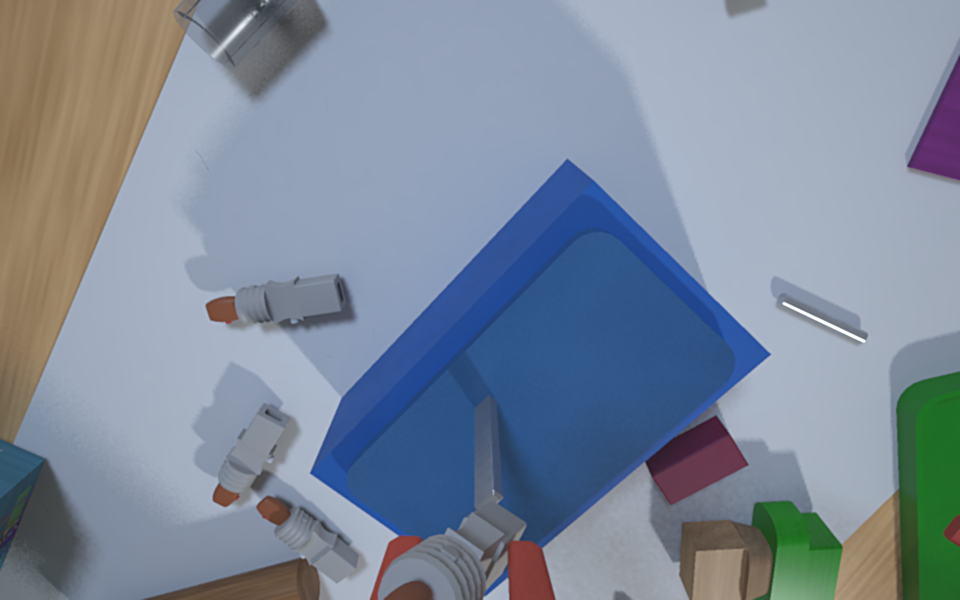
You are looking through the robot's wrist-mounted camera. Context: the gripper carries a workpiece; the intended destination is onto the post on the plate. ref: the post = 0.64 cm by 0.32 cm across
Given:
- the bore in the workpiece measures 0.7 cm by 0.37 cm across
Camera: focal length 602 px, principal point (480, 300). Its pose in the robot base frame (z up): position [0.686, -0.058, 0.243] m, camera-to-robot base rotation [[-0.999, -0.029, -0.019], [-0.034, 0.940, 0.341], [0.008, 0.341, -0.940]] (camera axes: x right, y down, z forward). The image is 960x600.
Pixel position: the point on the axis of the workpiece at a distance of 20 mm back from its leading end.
(456, 569)
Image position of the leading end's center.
(496, 536)
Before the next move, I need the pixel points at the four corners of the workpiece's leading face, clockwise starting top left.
(491, 499), (527, 523), (501, 575), (465, 550)
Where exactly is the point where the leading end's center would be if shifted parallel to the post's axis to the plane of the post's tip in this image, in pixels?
(494, 491)
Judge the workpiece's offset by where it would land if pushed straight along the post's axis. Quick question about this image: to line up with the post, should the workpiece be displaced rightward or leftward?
It should be displaced leftward.
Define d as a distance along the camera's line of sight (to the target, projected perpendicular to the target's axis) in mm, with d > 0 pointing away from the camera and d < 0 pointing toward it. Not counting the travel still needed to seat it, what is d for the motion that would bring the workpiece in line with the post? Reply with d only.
3.4
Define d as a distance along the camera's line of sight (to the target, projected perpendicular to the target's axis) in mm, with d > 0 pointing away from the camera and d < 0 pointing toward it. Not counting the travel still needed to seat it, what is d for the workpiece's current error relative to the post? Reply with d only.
-3.4
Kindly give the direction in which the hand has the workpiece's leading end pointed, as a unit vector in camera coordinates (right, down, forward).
[0.35, 0.09, 0.93]
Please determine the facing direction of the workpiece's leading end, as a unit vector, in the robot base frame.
[-0.37, 0.39, -0.84]
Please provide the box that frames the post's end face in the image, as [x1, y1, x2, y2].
[476, 494, 500, 514]
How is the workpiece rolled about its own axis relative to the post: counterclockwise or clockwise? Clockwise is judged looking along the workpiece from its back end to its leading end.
Counterclockwise
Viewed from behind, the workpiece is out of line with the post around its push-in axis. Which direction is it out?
Counterclockwise
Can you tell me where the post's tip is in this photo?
(488, 504)
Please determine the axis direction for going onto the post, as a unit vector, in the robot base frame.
[0.00, 0.00, -1.00]
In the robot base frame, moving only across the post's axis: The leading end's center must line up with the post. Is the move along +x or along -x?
+x
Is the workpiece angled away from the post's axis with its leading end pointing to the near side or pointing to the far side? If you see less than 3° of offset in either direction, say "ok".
Far side
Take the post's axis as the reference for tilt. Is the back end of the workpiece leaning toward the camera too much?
Yes
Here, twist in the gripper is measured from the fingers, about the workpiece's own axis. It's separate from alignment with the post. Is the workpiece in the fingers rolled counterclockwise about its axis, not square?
No
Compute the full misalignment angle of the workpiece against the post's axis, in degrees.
33
